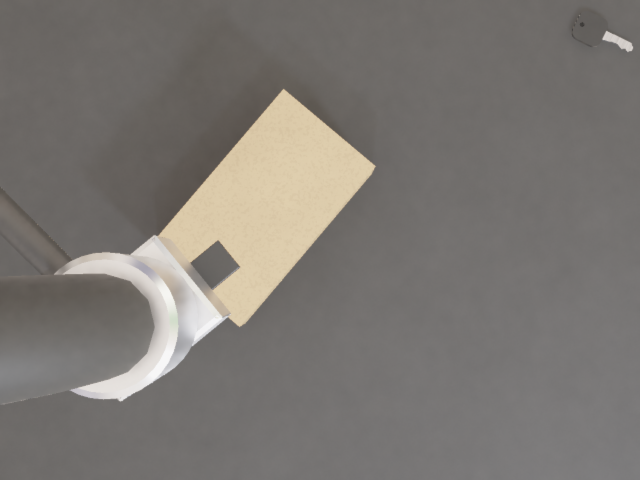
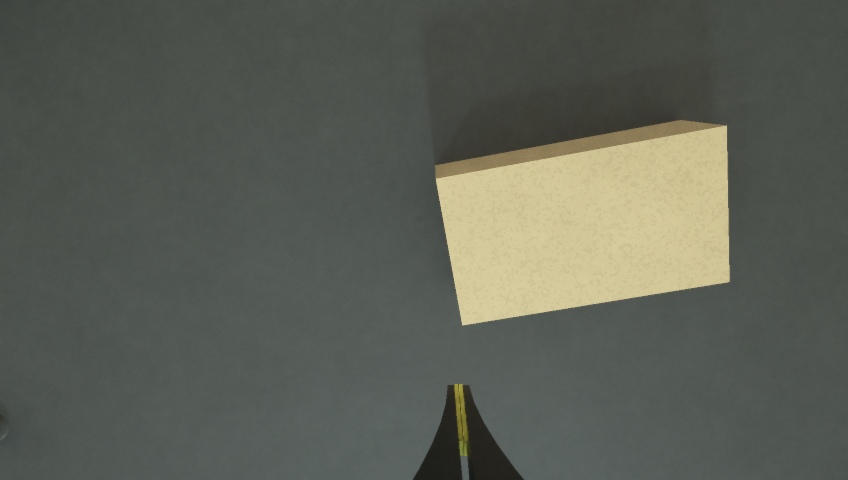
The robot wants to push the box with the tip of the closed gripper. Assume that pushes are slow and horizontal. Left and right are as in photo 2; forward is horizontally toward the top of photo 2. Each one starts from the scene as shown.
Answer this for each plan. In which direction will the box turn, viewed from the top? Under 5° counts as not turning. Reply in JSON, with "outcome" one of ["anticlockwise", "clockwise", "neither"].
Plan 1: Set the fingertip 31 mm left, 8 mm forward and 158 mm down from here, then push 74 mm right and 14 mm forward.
{"outcome": "neither"}
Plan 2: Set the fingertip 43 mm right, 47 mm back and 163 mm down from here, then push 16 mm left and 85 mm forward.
{"outcome": "clockwise"}
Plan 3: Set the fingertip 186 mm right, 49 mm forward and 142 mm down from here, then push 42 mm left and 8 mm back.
{"outcome": "neither"}
